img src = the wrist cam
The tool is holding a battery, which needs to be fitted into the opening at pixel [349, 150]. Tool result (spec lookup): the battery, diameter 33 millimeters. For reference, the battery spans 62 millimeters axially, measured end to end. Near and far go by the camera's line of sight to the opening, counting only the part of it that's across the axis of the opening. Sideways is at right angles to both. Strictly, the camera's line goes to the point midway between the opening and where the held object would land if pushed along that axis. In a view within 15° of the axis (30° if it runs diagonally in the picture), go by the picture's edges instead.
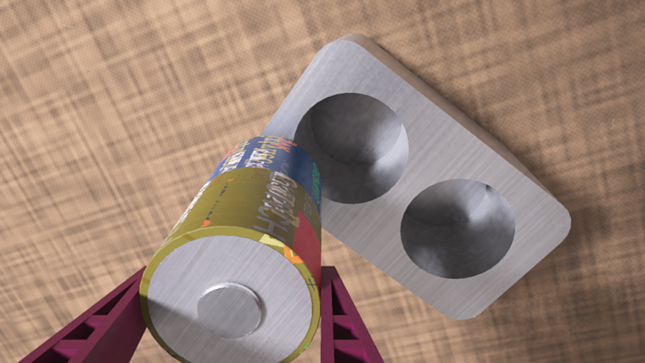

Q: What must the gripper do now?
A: Swing the battery's tail end 6° left and 3° away from the camera, pivoting on its leading end. Shift the battery 18.0 mm right and 20.7 mm toward the camera. Then push it straight in.
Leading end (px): x=268, y=186
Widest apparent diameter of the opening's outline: 116 px
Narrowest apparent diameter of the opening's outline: 110 px
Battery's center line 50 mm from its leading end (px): x=240, y=275
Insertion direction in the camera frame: [0.12, -0.35, 0.93]
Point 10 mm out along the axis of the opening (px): x=347, y=160
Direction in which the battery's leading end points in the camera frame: [0.00, -0.35, 0.94]
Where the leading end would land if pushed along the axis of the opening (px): x=271, y=183
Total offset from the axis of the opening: 27.4 mm
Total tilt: 7°
